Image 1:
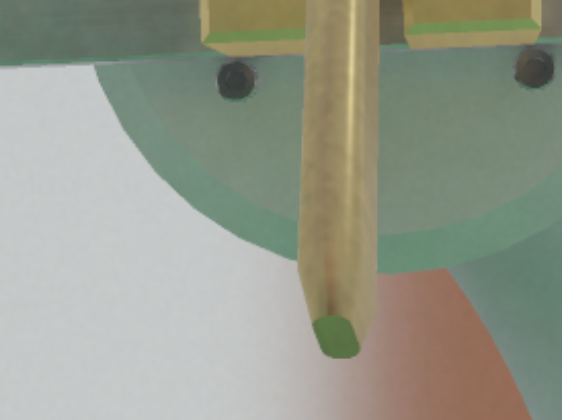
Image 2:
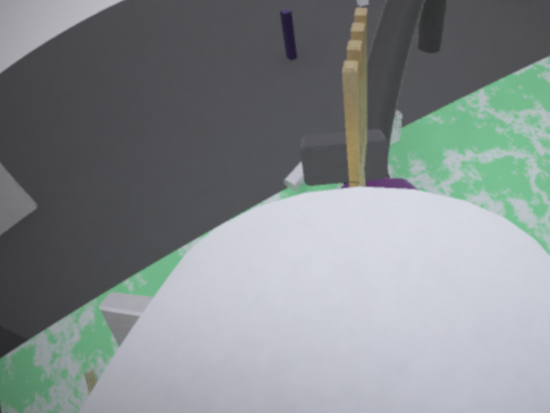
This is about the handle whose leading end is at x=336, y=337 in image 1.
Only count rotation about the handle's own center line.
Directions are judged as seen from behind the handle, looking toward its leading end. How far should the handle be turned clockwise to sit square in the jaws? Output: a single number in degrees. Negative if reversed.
-6

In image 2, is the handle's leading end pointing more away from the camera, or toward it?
Away

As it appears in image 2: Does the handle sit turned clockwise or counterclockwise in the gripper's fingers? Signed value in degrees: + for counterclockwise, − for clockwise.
-6

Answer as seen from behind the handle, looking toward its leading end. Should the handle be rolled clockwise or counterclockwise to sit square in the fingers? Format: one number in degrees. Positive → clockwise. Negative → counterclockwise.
-6

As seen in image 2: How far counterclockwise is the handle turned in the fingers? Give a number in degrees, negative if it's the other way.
-6
